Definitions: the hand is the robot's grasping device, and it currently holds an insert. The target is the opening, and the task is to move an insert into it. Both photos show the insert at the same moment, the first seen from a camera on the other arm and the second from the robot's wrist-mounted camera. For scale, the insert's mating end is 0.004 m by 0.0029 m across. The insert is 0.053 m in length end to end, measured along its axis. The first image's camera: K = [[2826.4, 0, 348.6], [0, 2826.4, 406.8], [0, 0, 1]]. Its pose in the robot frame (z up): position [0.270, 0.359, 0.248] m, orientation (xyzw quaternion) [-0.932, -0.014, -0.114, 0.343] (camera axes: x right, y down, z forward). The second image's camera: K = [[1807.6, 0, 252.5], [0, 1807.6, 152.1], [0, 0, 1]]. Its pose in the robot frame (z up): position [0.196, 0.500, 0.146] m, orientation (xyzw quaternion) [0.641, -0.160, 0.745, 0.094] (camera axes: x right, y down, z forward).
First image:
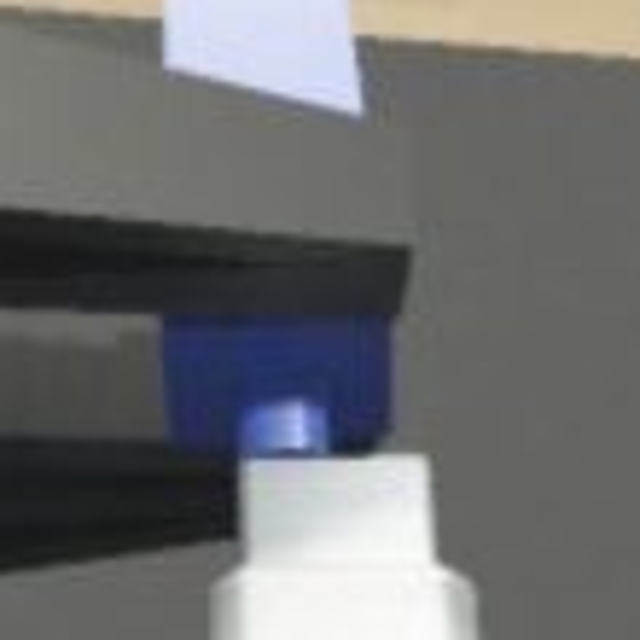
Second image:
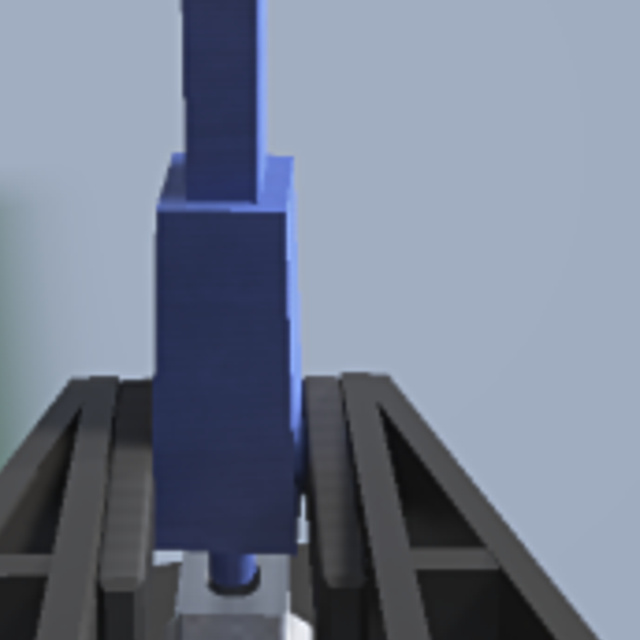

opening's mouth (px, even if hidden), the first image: (333, 506)
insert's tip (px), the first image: (283, 467)
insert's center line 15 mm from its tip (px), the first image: (267, 204)
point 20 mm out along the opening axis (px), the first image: (318, 155)
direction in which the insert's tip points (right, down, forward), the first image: [0.06, 0.80, -0.60]
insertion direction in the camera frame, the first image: [0.04, 0.80, -0.60]
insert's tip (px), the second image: (231, 568)
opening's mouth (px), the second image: (233, 577)
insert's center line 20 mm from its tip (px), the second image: (228, 280)
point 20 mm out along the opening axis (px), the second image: (230, 293)
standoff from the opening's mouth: 2.0 mm
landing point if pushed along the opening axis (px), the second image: (232, 596)
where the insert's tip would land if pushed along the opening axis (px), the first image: (284, 506)

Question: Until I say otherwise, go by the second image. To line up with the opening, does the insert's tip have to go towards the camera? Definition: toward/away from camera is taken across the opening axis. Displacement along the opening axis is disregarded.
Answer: no

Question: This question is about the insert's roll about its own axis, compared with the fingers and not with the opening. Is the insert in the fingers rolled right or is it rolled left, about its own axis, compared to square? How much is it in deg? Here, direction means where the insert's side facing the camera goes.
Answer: 5° left

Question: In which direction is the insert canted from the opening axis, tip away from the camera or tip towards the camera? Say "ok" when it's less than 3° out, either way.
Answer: ok

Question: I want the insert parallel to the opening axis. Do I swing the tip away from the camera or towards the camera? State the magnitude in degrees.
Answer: 1° towards

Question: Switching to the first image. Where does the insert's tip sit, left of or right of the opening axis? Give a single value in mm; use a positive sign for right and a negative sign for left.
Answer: -2.1

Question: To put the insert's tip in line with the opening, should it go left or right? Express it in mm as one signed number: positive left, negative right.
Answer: -2.1
